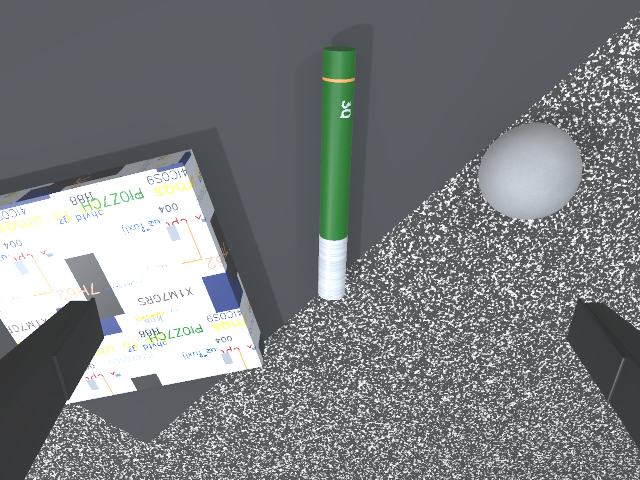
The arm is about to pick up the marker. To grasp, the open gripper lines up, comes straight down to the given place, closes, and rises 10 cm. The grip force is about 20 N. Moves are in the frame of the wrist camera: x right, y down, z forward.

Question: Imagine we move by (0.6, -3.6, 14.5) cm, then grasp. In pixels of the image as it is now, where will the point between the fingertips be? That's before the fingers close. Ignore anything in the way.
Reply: (338, 205)

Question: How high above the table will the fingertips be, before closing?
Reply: 2.6 cm

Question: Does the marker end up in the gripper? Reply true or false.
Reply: false
